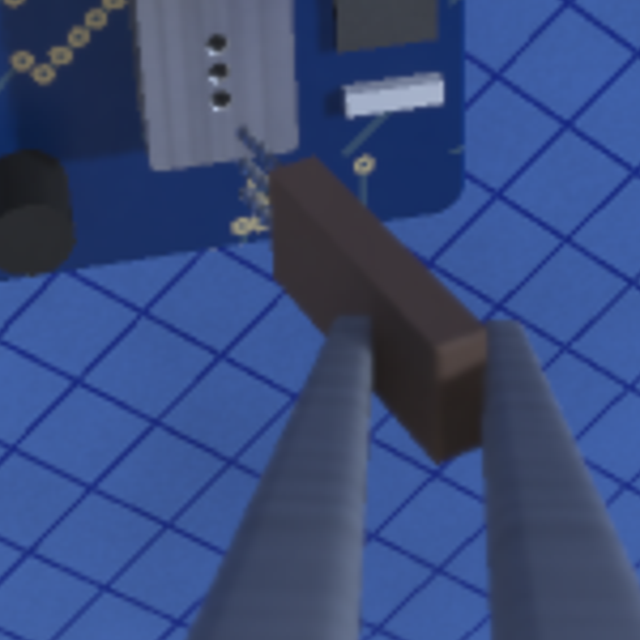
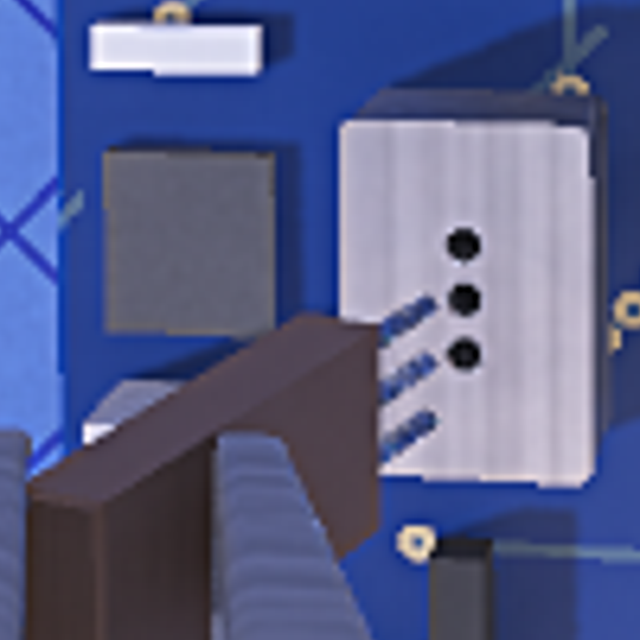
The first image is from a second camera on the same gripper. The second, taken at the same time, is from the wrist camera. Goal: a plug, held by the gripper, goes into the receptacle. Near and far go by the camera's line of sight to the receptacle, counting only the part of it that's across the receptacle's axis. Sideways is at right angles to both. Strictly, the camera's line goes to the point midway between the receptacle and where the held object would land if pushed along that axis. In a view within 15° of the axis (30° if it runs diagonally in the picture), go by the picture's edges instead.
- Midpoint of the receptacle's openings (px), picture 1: [219, 72]
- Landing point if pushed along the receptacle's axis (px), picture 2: [463, 302]

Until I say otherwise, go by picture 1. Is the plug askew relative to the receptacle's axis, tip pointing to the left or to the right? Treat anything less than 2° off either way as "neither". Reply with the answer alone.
Left

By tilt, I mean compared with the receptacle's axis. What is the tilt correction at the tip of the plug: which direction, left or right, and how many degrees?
Right, 17°
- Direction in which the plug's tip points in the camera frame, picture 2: [0.50, -0.11, 0.86]
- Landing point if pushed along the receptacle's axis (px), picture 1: [219, 71]
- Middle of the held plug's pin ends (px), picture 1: [243, 162]
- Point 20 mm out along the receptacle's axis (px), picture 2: [397, 412]
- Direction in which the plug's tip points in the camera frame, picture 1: [-0.50, -0.34, 0.80]

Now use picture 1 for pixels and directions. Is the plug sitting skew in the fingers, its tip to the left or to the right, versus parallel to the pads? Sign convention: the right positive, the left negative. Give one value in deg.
-30
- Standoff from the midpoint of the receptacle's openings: 11.6 mm
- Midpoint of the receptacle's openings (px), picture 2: [464, 301]

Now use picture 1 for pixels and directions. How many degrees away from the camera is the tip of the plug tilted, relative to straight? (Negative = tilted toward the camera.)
2°
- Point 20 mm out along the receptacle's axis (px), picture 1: [262, 237]

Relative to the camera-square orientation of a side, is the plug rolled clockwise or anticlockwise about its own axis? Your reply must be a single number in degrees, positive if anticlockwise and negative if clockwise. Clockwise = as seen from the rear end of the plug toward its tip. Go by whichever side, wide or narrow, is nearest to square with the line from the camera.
-33
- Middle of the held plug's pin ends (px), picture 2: [426, 363]

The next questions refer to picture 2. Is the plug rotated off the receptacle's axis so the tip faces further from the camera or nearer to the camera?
Nearer
